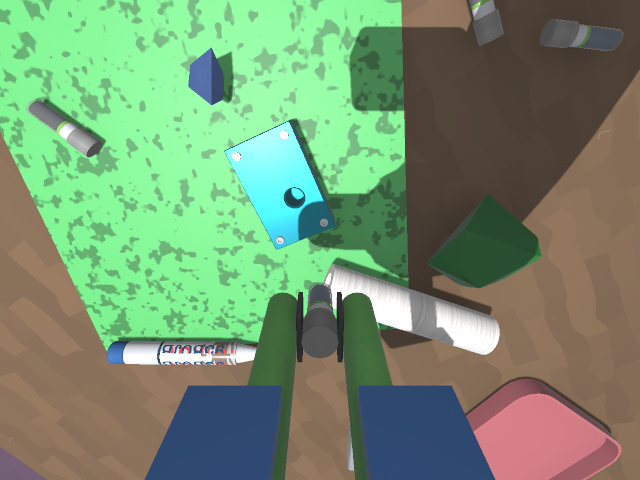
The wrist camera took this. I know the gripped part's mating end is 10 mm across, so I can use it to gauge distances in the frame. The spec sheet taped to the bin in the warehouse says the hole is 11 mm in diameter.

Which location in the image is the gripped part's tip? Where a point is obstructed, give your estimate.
(320, 291)
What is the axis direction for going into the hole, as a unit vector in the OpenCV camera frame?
[0.00, -0.39, 0.92]
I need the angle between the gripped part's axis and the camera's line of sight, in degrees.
26
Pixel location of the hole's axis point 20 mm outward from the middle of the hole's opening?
(291, 208)
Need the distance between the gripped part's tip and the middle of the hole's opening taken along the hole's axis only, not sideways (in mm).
66.6
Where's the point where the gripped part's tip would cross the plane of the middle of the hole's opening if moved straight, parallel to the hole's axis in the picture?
(320, 234)
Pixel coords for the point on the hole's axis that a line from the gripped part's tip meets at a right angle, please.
(282, 242)
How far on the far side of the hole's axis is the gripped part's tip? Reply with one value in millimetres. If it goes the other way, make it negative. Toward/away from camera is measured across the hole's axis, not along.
+21.2
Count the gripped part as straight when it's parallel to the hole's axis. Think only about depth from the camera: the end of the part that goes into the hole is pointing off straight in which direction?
Away from the camera
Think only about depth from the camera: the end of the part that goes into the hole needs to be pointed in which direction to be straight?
Toward the camera
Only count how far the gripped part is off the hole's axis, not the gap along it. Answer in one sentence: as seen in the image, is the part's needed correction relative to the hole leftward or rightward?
Its needed correction is leftward.
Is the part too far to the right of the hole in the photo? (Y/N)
Y
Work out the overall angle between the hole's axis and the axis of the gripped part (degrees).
6
